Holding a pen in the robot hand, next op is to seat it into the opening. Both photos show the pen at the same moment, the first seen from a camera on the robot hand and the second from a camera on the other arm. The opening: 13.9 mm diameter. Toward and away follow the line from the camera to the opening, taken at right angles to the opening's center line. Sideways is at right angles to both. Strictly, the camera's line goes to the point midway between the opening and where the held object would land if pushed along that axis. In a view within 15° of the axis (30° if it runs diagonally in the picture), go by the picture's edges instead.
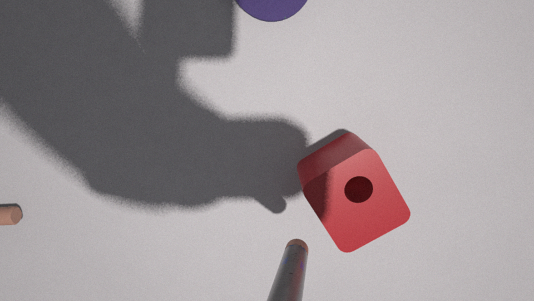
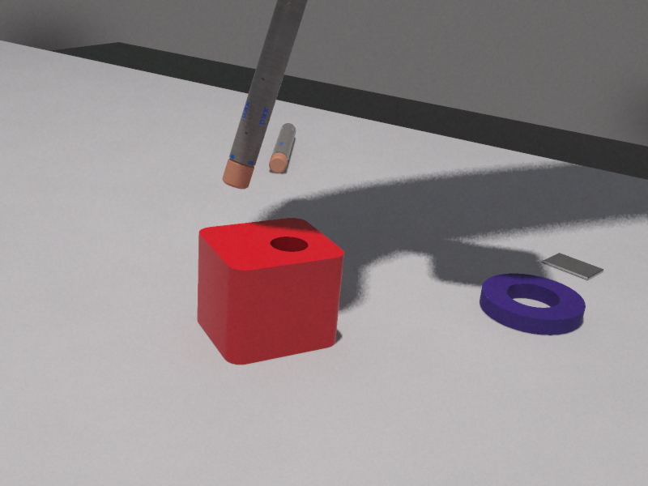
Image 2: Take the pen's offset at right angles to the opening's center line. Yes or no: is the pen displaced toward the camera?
No

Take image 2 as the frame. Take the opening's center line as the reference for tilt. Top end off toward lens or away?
away

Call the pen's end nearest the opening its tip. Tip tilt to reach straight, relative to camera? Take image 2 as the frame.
7.6° away from the camera.

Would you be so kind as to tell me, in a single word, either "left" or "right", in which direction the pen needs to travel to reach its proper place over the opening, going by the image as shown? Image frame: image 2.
right

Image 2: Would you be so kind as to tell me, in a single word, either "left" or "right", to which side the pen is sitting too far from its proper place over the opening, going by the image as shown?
left

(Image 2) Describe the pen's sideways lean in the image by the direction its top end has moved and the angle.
Right, 14.7°

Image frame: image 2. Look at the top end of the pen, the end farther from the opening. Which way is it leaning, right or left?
Right
